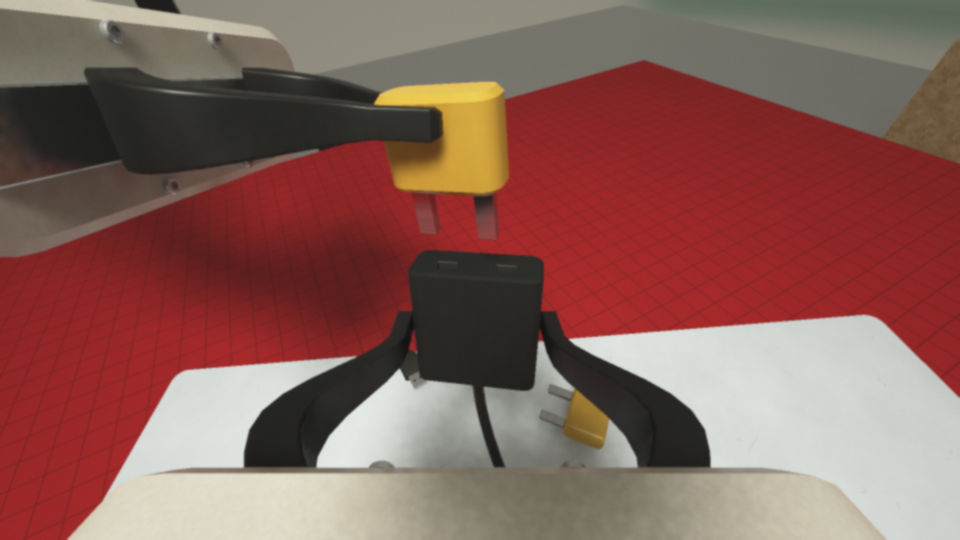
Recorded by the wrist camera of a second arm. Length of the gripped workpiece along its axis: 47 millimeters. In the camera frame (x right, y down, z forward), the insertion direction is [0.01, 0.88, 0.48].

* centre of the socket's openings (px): (475, 266)
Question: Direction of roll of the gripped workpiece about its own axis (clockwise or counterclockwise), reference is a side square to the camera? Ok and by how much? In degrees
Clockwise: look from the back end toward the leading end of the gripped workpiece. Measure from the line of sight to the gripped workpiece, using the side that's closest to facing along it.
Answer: 26° clockwise
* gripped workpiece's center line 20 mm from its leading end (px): (450, 180)
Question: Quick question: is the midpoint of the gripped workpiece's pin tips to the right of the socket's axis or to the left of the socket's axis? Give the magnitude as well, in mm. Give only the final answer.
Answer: 5.6 mm left
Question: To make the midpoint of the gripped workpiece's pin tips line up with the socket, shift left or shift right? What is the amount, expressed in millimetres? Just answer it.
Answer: 5.6 mm right
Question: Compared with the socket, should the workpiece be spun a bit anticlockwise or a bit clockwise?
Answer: anticlockwise
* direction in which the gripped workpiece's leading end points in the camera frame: [0.10, 0.81, 0.58]
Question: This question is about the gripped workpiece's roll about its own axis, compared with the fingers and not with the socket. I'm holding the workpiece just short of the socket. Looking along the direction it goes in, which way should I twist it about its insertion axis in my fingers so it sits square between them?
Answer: Counterclockwise
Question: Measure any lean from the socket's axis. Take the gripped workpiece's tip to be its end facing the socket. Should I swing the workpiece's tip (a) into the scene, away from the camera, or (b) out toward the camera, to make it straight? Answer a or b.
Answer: b
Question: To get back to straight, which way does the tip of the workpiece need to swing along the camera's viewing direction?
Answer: Toward the camera
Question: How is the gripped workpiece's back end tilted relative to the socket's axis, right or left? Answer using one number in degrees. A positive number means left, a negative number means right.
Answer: 6
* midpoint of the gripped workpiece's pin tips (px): (459, 234)
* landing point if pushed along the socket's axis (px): (460, 265)
